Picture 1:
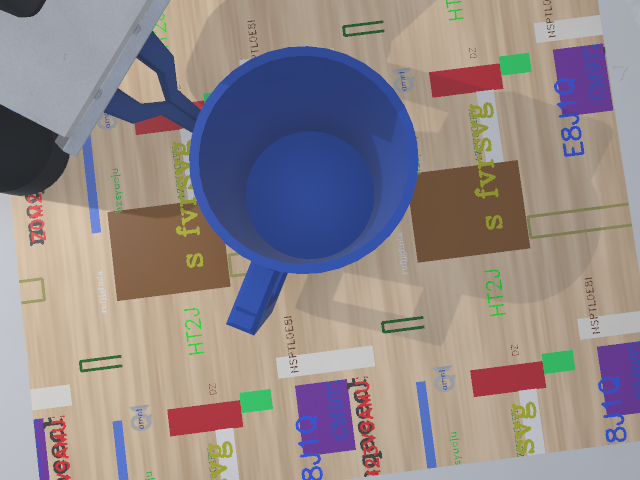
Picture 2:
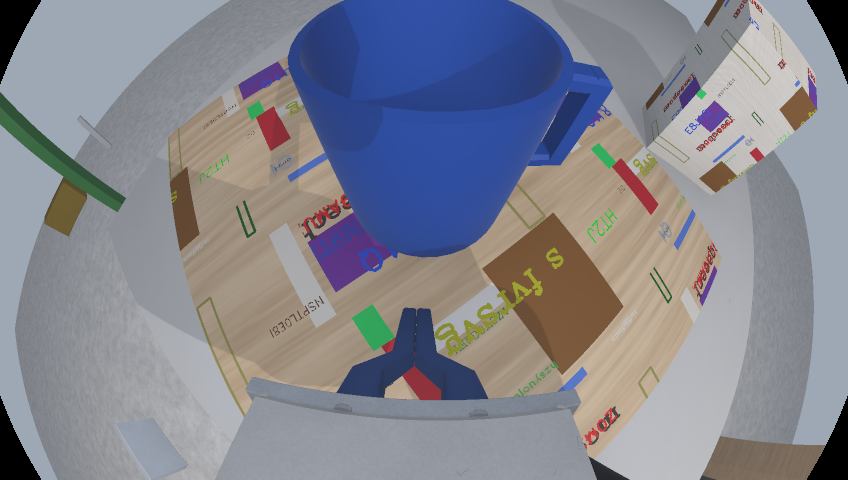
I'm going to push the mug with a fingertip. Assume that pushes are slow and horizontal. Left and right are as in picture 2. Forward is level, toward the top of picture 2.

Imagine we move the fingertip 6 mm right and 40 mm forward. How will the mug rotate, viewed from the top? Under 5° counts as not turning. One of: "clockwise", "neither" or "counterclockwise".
neither
